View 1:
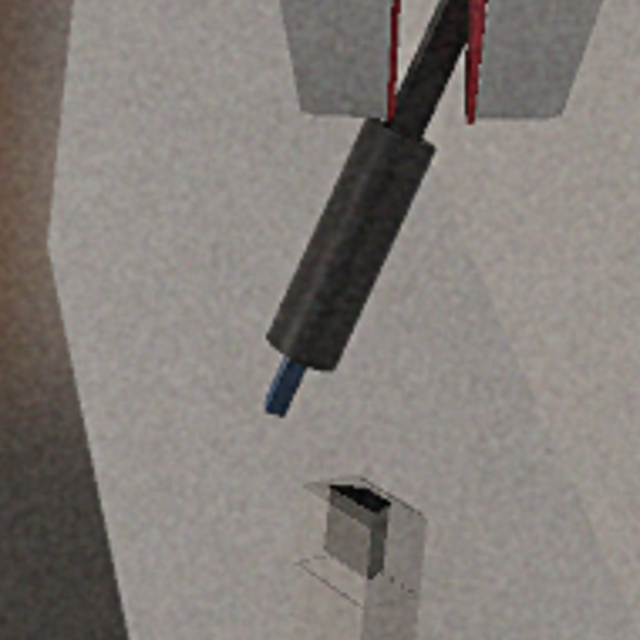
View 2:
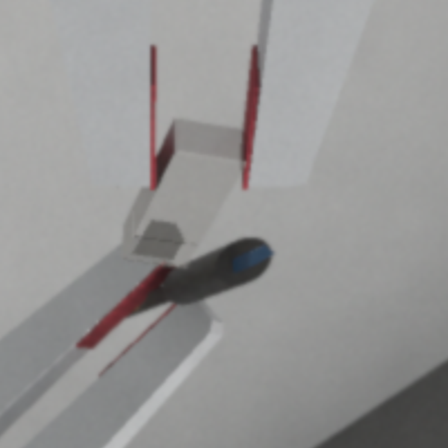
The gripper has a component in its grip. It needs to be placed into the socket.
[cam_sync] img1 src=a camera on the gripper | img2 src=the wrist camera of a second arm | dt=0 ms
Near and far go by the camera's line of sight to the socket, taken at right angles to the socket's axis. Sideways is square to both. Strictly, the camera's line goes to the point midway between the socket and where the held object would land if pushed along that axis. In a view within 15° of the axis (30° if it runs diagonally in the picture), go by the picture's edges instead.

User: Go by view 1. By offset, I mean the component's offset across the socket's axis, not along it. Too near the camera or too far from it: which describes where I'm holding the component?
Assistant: Too far from it.
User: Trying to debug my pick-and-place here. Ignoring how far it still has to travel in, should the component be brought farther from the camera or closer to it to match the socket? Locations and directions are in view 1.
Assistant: Closer
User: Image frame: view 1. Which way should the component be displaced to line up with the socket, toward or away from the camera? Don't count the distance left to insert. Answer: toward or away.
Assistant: toward
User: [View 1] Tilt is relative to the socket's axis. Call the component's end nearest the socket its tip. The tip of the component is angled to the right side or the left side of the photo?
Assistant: It is angled to the left side.
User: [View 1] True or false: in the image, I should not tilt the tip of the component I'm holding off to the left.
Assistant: True
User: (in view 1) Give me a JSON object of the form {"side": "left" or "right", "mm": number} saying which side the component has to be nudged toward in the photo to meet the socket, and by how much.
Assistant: {"side": "right", "mm": 7.2}
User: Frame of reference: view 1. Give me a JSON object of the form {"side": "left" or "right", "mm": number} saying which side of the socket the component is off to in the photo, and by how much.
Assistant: {"side": "left", "mm": 7.2}
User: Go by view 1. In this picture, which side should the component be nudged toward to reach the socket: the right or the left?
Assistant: It should be nudged toward the right.
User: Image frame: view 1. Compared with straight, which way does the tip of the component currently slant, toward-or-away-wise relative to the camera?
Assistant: Toward the camera
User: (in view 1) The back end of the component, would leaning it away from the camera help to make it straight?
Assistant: No
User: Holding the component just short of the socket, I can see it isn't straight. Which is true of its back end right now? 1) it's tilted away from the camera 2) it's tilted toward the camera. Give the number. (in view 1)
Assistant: 1
